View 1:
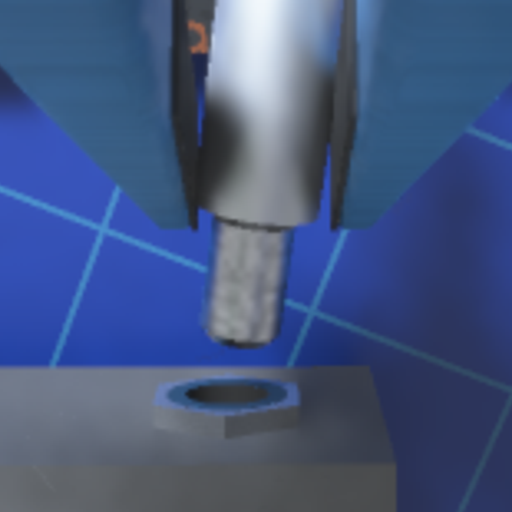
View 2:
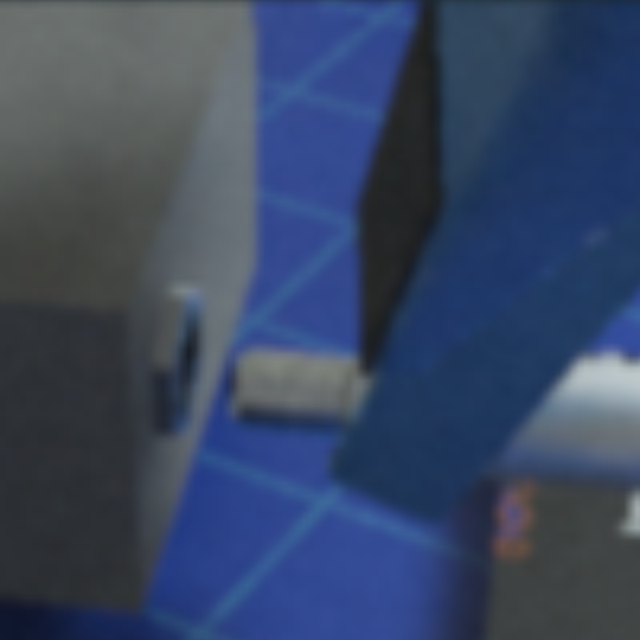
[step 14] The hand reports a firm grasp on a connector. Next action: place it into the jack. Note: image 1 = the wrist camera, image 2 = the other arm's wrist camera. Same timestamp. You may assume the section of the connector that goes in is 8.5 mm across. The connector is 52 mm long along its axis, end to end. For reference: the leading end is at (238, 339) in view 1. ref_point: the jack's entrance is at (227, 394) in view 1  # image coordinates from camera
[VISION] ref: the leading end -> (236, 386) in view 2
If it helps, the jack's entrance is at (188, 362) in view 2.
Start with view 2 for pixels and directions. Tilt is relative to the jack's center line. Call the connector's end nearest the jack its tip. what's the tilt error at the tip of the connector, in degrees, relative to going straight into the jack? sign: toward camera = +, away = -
-9°
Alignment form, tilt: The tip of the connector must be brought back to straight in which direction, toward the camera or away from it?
The tip must be brought back 9° toward the camera.
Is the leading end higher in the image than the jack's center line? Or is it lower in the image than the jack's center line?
lower
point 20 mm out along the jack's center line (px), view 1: (225, 201)
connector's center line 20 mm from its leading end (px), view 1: (263, 149)
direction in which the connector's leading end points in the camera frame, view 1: [-0.14, 0.93, 0.34]
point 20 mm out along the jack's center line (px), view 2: (376, 381)
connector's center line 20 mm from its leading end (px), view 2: (421, 407)
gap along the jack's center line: 5 mm
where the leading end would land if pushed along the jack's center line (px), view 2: (186, 381)
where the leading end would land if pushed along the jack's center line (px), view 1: (238, 390)
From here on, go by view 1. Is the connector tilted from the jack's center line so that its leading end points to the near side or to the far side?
far side
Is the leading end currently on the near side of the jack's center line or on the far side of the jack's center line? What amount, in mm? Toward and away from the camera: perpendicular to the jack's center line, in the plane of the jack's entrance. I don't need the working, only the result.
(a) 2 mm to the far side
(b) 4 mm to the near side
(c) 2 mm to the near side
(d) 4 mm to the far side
a
